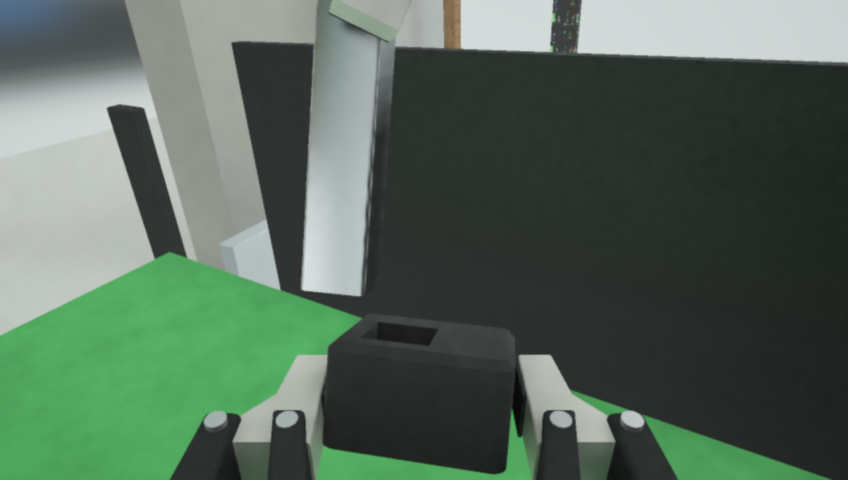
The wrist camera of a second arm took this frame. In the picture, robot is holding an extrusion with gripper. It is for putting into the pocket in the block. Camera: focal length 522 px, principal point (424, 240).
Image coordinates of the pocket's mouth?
(401, 333)

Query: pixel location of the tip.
(341, 287)

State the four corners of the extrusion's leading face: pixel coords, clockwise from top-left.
(299, 289), (322, 279), (380, 285), (363, 296)

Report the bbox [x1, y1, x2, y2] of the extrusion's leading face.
[299, 279, 380, 296]

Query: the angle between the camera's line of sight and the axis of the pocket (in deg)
75

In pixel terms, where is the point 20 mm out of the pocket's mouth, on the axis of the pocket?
(407, 251)

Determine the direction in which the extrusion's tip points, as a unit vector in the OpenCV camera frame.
[-0.07, 0.99, 0.09]

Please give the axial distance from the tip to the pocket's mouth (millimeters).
11

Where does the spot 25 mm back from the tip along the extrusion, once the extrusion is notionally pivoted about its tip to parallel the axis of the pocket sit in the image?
(348, 181)

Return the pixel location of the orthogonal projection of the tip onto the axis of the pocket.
(404, 290)

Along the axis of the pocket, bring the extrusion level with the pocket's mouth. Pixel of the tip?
(339, 331)

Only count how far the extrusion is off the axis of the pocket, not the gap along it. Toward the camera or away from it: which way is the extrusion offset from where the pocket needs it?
Toward

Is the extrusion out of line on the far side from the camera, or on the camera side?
On the camera side, 1 mm.

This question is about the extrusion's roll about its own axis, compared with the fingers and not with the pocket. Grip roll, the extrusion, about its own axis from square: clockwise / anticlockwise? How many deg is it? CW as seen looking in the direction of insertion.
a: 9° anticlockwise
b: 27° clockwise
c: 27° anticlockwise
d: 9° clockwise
b

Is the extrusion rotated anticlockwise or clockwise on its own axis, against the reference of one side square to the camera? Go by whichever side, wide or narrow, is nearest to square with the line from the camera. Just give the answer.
clockwise
